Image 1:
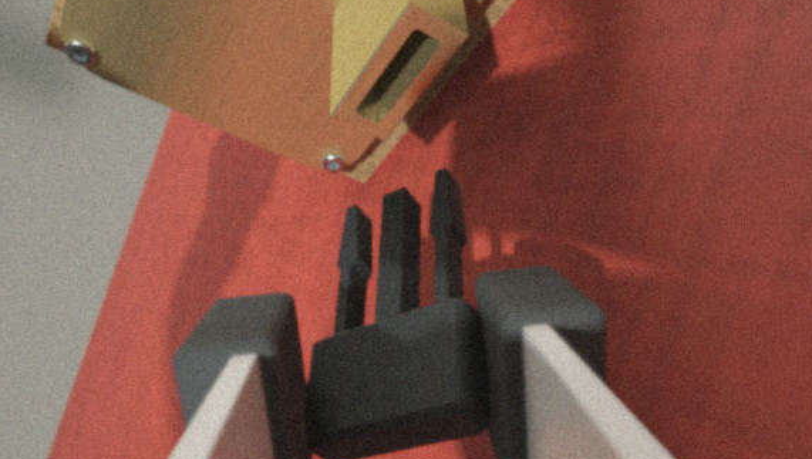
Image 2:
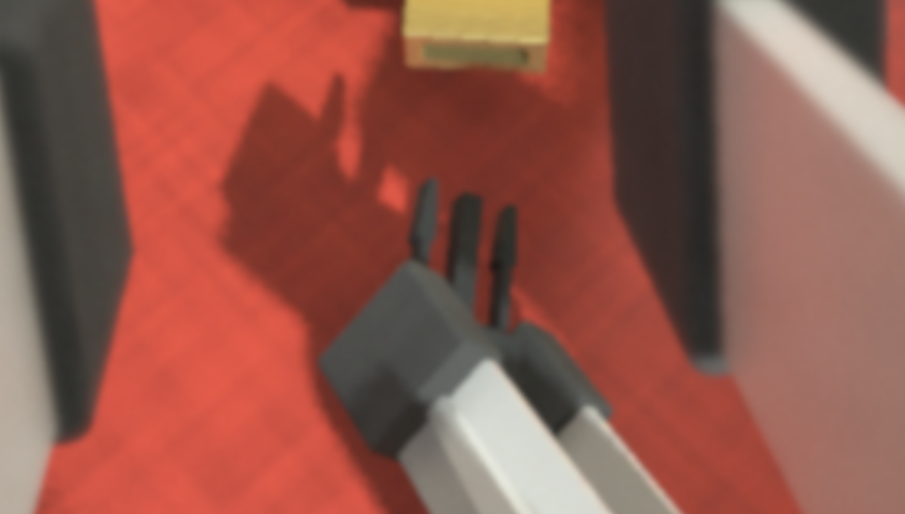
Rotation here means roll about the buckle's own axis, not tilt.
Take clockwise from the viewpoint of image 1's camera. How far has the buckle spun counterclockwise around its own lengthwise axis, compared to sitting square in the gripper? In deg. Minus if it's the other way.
29.1
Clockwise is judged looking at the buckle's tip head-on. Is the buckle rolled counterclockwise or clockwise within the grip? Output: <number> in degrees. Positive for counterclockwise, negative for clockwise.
-29.1
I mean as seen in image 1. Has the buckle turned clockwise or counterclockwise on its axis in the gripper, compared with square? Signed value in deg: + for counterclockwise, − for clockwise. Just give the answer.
29.1
